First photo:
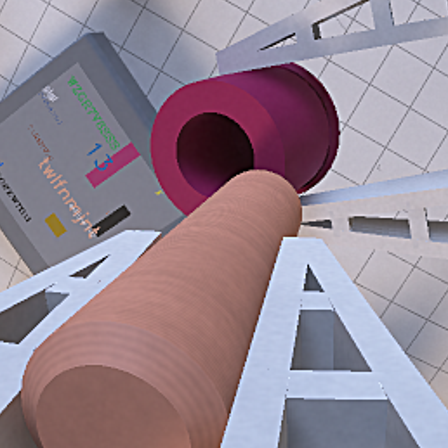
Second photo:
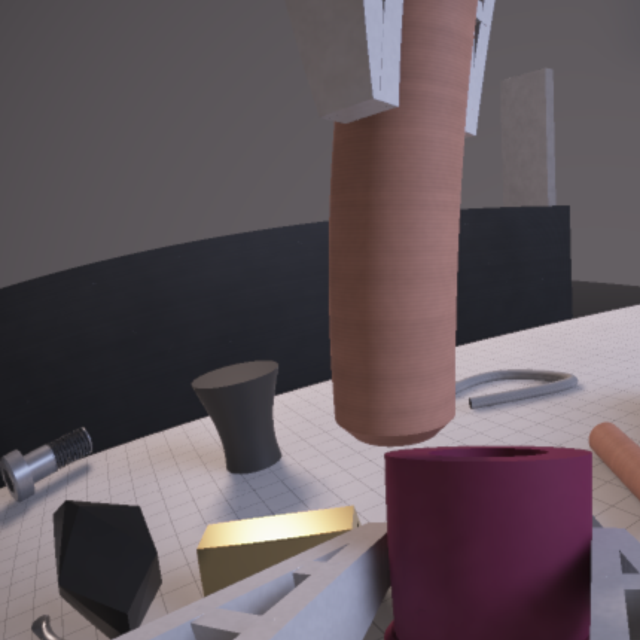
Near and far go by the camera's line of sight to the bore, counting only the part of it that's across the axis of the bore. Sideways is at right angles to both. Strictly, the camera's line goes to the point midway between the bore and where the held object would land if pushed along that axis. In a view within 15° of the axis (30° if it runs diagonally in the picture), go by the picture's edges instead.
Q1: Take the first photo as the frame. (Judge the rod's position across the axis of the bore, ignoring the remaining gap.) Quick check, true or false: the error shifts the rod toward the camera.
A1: True
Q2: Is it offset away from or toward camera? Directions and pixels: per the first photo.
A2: Toward
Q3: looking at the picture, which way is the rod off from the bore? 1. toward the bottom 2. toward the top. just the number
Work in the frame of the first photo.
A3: 1
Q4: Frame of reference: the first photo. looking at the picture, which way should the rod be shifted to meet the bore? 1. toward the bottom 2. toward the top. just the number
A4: 2
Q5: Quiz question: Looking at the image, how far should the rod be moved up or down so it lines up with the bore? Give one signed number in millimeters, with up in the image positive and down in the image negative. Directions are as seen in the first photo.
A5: +11.7 mm
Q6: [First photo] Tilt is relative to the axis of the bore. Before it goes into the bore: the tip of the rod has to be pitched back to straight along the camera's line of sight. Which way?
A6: Toward the lens
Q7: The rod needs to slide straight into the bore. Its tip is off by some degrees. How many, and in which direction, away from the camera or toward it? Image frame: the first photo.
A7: 18 degrees, away from the camera.
